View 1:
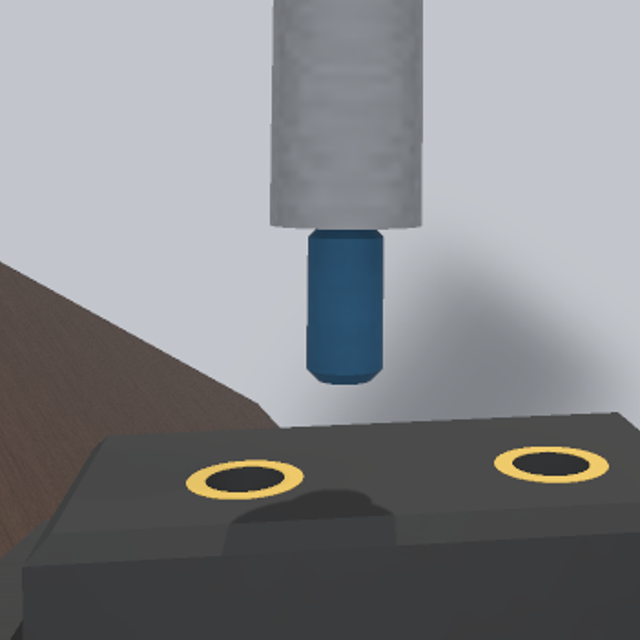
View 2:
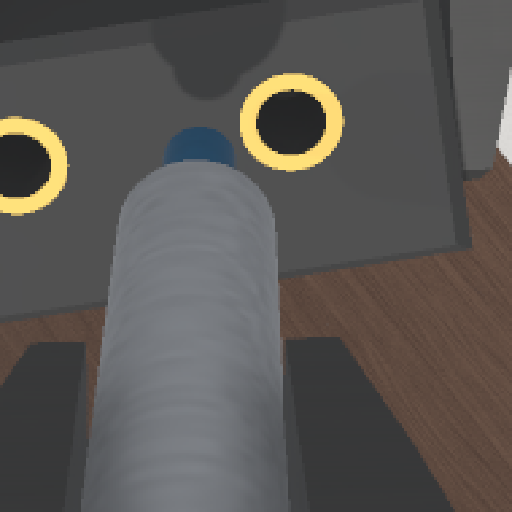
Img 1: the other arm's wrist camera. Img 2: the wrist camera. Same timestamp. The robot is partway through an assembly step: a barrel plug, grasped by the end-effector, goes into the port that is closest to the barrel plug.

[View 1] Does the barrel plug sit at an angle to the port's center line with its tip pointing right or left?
left

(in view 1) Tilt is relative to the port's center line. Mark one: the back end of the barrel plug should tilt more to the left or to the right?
left

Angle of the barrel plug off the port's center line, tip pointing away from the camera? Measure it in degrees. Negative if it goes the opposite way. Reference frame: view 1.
-2

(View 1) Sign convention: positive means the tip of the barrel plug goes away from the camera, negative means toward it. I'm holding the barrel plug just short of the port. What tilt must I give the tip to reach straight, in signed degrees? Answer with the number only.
2

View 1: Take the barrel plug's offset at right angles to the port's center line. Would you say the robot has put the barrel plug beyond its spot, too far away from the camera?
No
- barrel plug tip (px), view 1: (344,379)
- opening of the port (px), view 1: (245,479)
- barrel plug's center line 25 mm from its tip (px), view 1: (348,33)
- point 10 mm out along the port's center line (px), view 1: (243,341)
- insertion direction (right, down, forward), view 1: [0.02, 1.00, -0.03]
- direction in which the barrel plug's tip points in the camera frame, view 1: [-0.01, 1.00, -0.07]
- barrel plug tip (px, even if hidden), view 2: (199,154)
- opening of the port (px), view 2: (291,122)
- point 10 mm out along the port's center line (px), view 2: (299,180)
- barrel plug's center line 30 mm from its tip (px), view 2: (189,409)
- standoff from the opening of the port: 7.4 mm
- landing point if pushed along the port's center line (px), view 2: (199,112)
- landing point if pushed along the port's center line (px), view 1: (346,483)

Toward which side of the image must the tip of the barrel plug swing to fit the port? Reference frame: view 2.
Left

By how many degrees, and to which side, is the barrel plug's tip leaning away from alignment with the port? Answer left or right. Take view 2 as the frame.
2 degrees, right
